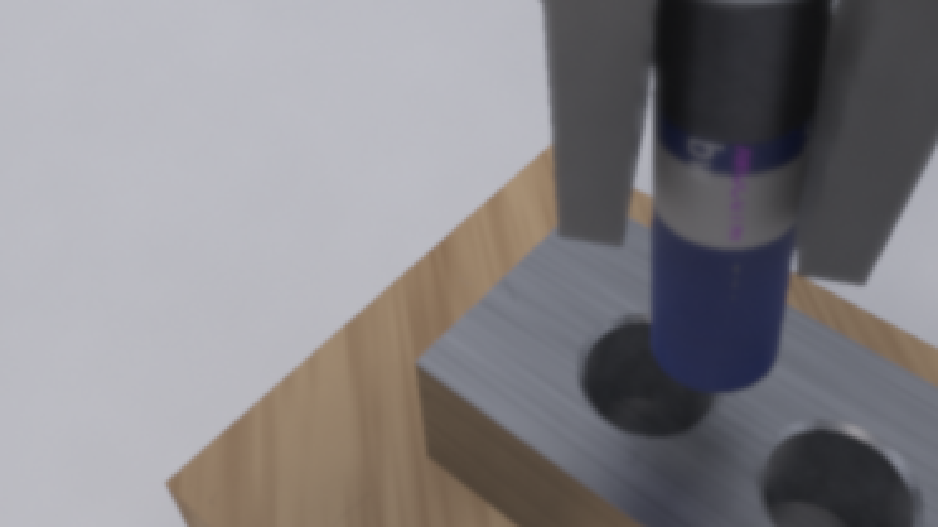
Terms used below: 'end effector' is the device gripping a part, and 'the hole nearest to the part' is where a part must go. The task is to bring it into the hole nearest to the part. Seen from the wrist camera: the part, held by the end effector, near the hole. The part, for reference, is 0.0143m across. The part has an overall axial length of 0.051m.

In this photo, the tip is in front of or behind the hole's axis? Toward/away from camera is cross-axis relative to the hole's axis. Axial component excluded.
in front

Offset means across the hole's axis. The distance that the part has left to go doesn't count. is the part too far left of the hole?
no

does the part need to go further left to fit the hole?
yes

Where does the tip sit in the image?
(713, 341)

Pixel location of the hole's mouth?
(650, 372)

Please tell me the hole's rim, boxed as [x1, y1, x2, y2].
[583, 318, 717, 432]

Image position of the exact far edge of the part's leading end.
(721, 293)

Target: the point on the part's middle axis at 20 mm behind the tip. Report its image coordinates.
(723, 219)

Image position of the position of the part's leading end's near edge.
(704, 394)

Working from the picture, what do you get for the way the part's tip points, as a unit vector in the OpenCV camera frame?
[0.09, 0.74, 0.66]

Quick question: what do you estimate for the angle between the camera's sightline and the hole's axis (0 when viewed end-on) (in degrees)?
35

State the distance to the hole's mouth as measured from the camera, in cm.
12.3 cm

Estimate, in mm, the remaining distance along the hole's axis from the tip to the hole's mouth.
11 mm

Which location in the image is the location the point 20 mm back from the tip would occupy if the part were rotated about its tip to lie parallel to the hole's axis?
(741, 221)

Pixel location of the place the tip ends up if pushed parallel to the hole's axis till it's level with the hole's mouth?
(701, 394)
